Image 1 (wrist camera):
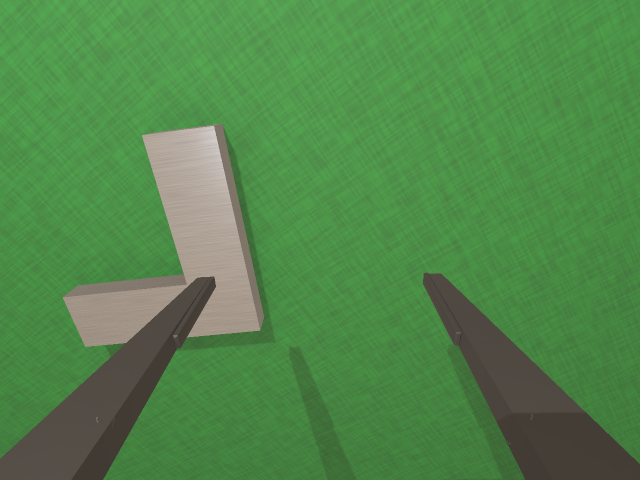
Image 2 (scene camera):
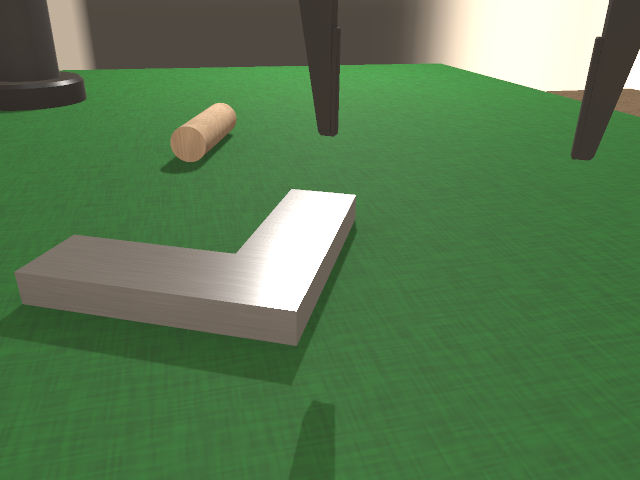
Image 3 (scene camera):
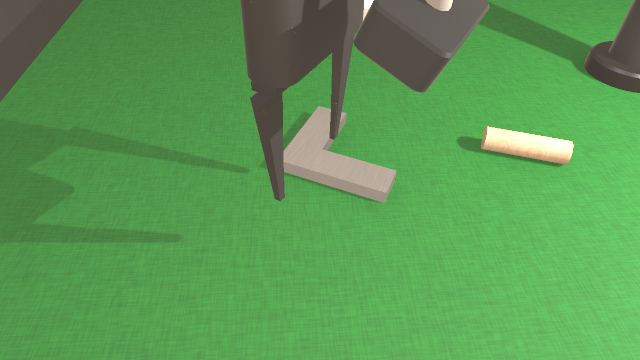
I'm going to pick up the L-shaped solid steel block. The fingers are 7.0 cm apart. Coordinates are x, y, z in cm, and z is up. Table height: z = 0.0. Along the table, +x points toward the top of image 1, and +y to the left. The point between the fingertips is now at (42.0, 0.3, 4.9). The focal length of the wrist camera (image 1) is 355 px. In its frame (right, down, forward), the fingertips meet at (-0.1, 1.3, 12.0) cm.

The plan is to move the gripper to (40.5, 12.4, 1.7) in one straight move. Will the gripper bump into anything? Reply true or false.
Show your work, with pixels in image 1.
Path of the gripper's tip: (318, 279) to (45, 273)
Height above the table: 4.9 cm to 1.7 cm
Nothing is in the way.
Answer: false

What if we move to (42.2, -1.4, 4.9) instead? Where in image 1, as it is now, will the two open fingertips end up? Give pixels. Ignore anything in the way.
(263, 275) and (474, 272)

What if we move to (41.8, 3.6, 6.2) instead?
(97, 306) and (324, 303)

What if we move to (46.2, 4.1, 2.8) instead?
(109, 146) and (308, 140)

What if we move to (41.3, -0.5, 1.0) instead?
(259, 252) and (416, 249)

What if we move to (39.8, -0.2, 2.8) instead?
(246, 303) and (415, 301)

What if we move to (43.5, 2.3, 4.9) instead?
(148, 239) and (364, 235)
